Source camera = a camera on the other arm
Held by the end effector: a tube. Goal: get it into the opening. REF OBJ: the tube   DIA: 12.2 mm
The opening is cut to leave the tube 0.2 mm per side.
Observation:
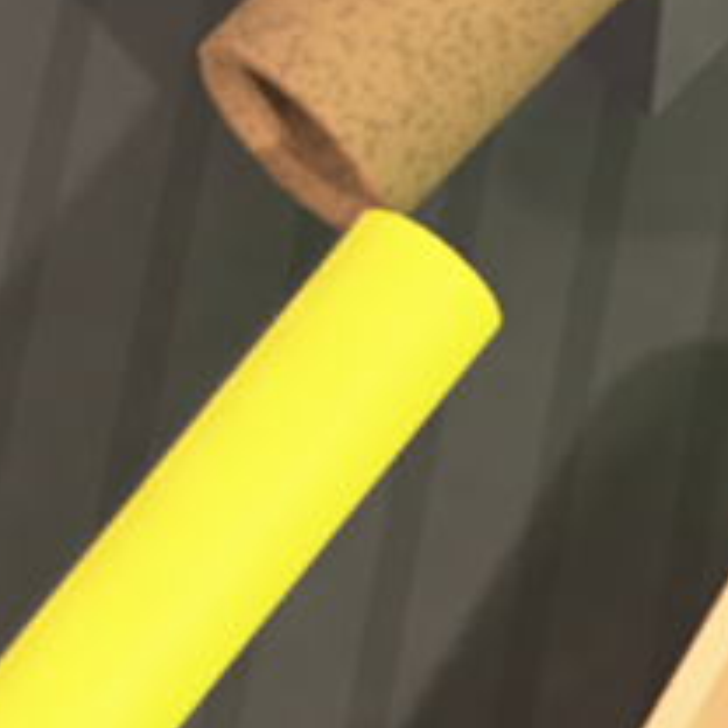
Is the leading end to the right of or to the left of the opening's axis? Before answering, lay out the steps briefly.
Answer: Leading end at x=430, y=271, opening at x=291, y=144
Gap along the axis ≈ 1.6 mm
Pushed straight in, it lands at x=445, y=256
Its miss has a component of 188.8 px to the right
Scale that way ≈ 14.33 px/mm
Offset = 188.8 / 14.33 = 13.2 mm
=> right
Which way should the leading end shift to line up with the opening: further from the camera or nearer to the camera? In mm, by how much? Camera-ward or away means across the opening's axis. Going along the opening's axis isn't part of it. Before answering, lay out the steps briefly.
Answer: Leading end at x=430, y=271, opening at x=291, y=144
Gap along the axis ≈ 1.6 mm
Pushed straight in, it lands at x=445, y=256
Its miss has a component of 33.9 px nearer to the camera
Scale that way ≈ 4.29 px/mm
Offset = 33.9 / 4.29 = 7.9 mm
=> 7.9 mm further
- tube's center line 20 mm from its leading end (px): x=257, y=486
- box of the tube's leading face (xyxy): [362, 210, 499, 332]
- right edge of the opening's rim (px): x=352, y=208
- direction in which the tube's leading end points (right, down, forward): [0.60, -0.78, 0.16]
